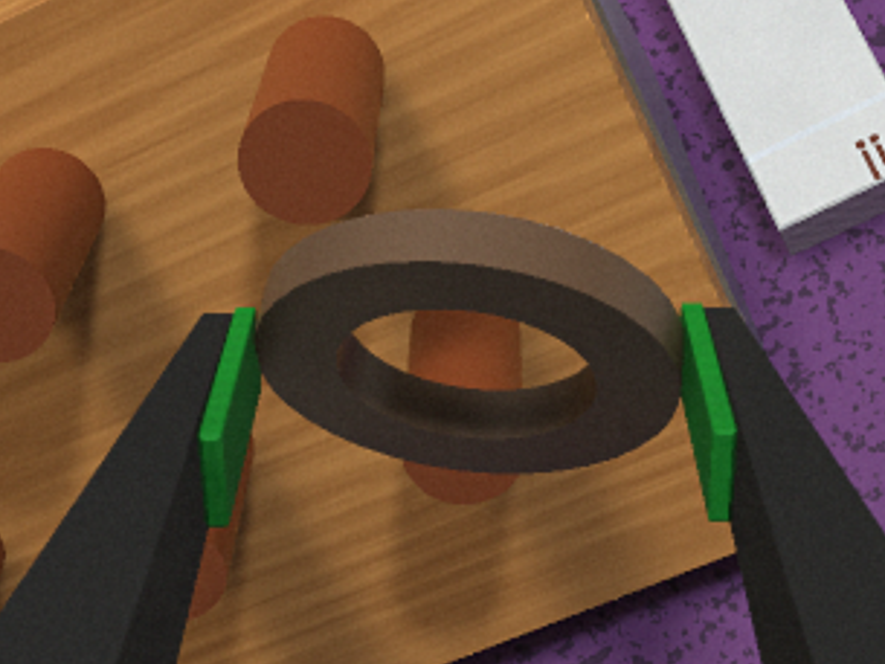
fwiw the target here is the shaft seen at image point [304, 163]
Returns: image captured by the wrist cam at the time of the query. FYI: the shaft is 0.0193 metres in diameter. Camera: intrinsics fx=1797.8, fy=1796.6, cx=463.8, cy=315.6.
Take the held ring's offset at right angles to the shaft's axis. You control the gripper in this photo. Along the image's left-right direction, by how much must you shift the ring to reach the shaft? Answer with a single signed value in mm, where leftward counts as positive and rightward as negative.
+23.9 mm

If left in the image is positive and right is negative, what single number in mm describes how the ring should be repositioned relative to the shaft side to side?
+23.9 mm

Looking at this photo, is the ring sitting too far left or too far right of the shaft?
It's sitting too far right.

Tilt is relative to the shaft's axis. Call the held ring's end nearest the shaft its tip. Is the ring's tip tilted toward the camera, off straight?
Yes.

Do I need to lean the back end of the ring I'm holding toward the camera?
Yes.

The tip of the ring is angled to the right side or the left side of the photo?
It is angled to the right side.

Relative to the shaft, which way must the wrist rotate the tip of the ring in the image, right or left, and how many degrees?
Left, 2 degrees

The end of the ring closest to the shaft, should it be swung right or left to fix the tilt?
It should be swung left.
